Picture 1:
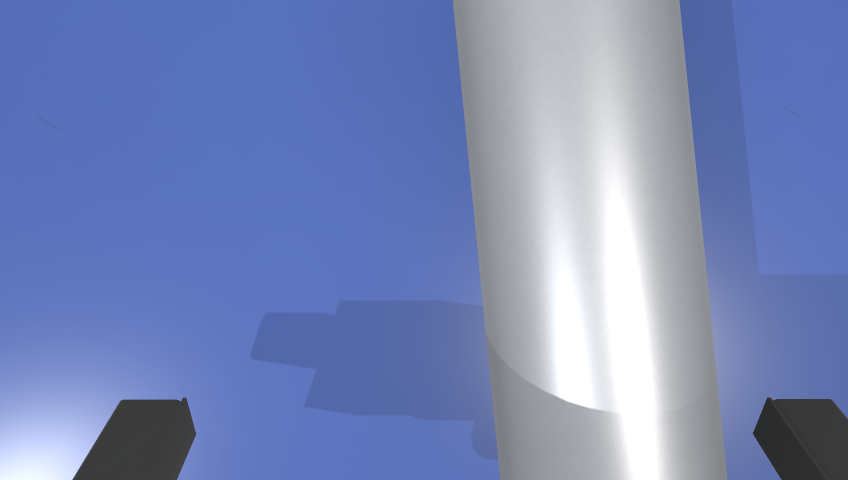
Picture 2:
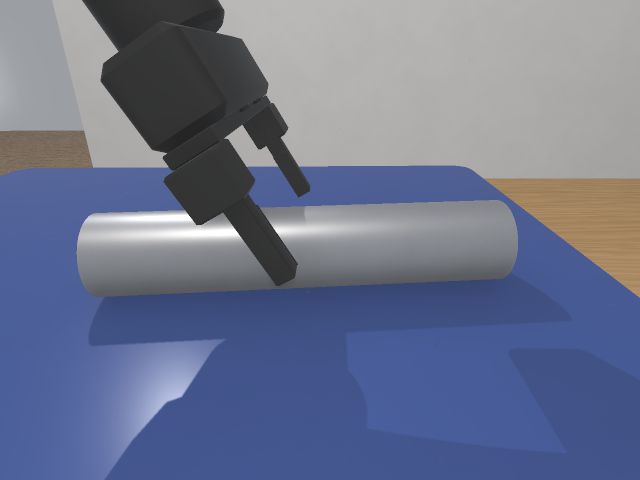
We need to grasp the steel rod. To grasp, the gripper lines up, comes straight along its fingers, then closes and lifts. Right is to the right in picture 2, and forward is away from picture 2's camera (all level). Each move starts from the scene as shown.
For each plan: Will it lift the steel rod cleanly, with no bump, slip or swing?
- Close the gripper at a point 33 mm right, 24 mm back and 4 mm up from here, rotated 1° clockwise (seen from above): No.
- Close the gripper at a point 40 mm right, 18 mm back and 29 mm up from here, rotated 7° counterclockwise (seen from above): No.
